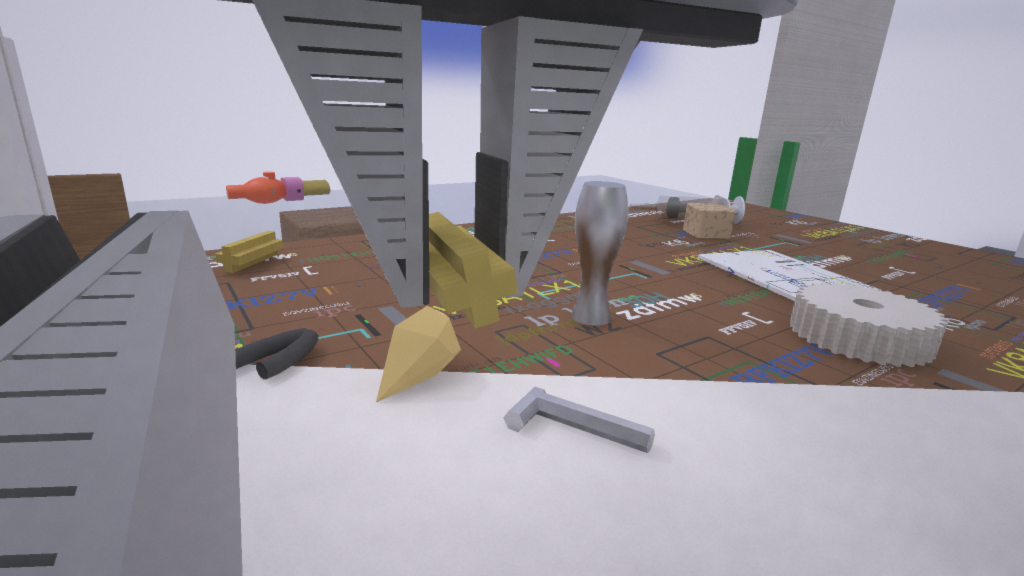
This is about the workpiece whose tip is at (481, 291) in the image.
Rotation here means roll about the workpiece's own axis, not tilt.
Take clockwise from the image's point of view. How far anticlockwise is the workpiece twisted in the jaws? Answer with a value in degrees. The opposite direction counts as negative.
12
